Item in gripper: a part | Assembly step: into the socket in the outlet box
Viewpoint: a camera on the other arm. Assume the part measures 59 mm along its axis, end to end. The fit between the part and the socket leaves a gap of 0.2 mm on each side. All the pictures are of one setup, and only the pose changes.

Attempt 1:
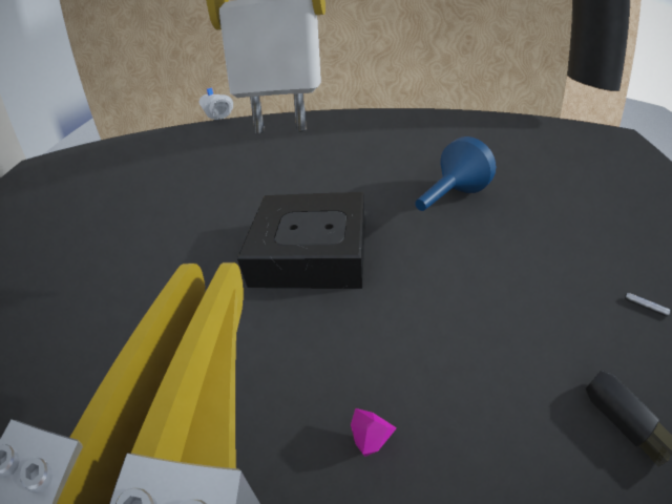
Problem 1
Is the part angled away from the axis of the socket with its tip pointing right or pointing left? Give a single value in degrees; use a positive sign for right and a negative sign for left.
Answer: -3

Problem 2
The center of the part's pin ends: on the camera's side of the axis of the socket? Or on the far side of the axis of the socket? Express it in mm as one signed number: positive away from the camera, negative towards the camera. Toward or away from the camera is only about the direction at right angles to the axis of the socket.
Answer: -2.0

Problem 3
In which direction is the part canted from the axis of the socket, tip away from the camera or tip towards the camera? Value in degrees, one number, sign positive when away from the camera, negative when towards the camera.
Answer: -2

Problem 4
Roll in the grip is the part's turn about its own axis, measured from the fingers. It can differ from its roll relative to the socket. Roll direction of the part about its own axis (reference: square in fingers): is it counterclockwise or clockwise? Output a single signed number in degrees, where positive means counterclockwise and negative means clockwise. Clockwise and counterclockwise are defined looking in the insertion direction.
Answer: 0

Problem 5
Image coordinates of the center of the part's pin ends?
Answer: (280, 131)

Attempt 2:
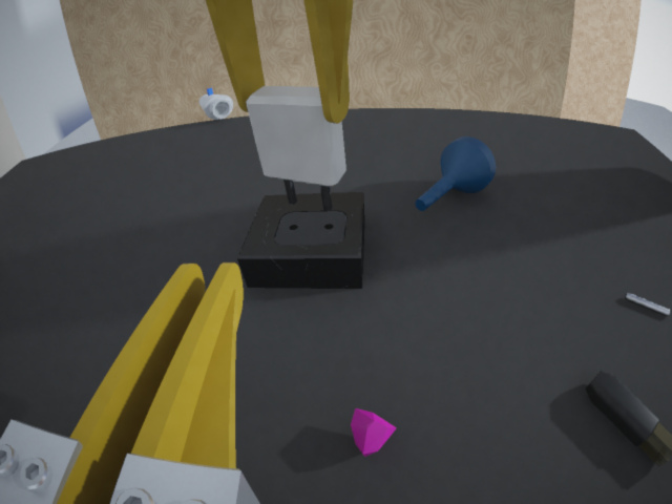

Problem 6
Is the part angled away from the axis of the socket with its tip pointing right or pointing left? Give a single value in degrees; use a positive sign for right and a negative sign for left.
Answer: 1

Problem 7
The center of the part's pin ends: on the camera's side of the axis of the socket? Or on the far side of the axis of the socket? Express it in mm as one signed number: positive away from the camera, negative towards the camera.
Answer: -5.6

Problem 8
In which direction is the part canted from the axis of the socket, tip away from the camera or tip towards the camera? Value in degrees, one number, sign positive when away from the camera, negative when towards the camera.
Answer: 5

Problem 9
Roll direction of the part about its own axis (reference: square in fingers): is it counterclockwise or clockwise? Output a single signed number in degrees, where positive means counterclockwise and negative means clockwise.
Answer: 5

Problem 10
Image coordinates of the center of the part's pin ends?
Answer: (310, 205)

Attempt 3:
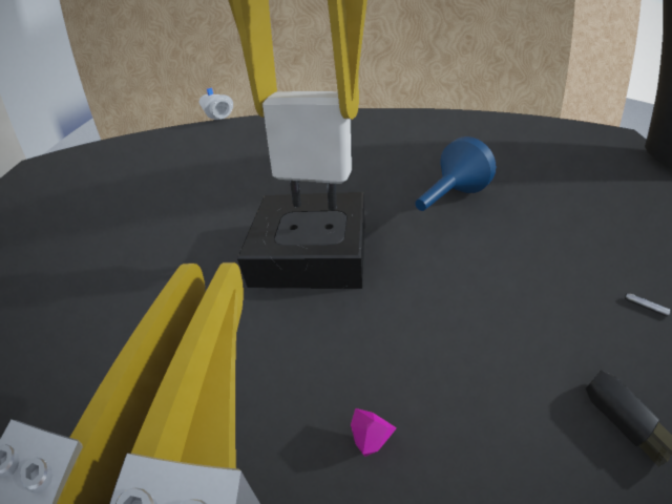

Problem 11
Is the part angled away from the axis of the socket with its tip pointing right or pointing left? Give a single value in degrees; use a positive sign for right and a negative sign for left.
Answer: -3

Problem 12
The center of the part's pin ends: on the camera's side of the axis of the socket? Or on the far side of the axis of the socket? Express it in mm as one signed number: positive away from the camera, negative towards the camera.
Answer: 2.0

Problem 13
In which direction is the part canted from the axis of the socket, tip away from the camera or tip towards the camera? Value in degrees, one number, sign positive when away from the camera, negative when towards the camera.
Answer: -1

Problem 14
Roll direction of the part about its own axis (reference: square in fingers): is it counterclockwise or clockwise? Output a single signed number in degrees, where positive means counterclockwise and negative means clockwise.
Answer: 8

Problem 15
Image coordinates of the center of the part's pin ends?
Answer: (314, 207)

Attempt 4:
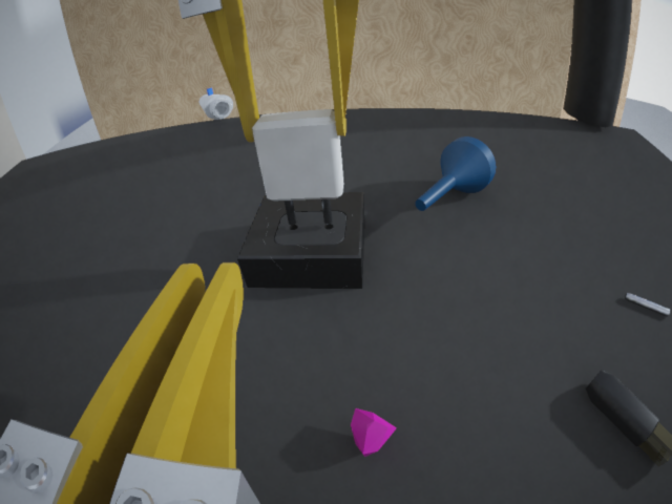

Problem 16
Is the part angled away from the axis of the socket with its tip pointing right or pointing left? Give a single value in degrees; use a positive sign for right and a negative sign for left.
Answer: 0

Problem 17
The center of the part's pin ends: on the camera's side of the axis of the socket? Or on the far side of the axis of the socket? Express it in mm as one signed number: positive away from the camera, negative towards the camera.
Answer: 0.0

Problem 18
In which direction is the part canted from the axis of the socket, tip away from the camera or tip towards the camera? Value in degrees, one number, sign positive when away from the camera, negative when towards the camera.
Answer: 0

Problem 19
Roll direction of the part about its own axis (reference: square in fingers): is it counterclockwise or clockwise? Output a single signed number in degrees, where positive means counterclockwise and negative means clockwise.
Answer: 0

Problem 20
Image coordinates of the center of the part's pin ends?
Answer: (310, 223)

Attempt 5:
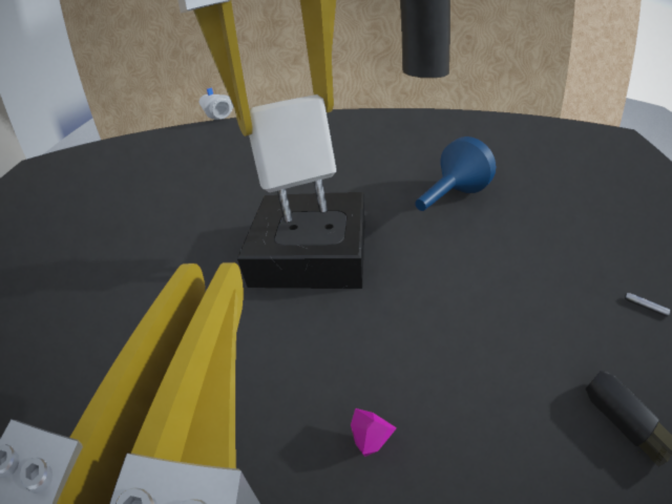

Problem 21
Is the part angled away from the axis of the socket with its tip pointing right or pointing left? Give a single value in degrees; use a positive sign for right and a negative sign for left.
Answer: 3

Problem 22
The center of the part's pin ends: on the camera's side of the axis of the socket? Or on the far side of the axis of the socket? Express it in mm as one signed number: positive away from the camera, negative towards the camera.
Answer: -1.0

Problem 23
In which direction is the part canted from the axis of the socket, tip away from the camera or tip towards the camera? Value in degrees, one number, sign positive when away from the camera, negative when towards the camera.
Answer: -18

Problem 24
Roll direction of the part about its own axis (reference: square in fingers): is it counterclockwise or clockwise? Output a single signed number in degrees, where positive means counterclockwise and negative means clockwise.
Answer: -6

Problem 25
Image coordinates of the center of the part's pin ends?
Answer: (306, 216)

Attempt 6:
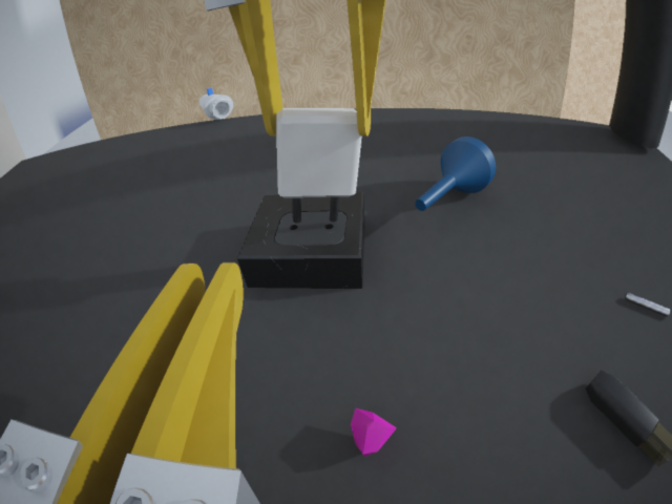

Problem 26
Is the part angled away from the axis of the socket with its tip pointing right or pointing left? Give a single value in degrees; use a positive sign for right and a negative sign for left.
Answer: -8

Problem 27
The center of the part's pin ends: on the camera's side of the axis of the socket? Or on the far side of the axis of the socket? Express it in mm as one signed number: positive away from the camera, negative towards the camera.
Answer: -0.4

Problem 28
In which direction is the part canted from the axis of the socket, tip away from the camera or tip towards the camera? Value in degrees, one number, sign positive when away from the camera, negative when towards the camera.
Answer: 1

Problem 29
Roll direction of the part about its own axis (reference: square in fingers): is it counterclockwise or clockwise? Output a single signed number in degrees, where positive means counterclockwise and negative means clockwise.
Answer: 21

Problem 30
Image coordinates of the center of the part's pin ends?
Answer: (315, 220)

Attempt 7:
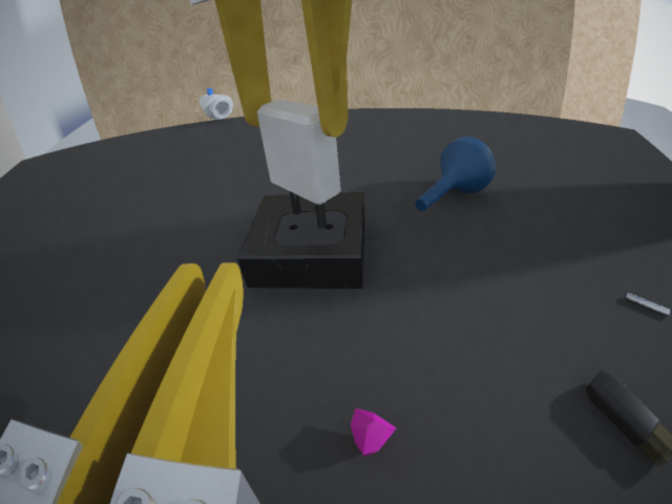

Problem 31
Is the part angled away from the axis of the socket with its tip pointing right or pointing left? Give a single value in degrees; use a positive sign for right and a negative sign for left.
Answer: 0

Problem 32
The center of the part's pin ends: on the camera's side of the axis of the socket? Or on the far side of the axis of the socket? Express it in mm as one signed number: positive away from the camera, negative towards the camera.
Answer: -4.2

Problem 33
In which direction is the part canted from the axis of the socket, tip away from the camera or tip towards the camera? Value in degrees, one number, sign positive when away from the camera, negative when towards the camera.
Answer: 0

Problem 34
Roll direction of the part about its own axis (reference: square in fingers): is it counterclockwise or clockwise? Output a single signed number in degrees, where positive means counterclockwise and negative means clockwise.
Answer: -13

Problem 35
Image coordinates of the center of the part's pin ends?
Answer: (309, 219)

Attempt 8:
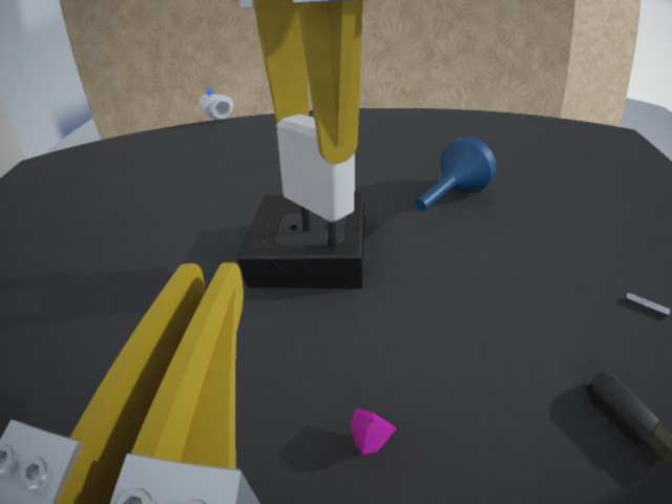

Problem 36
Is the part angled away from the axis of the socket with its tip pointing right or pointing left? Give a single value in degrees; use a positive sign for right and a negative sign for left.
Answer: -4

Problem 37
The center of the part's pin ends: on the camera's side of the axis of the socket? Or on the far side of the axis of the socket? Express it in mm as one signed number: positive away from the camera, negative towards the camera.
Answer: -10.1

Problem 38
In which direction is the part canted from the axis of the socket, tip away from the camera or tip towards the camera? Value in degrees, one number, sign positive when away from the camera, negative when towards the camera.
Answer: -3

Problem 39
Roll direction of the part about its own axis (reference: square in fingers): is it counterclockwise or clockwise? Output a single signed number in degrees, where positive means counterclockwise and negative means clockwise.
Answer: 13

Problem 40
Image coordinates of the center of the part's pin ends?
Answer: (319, 236)
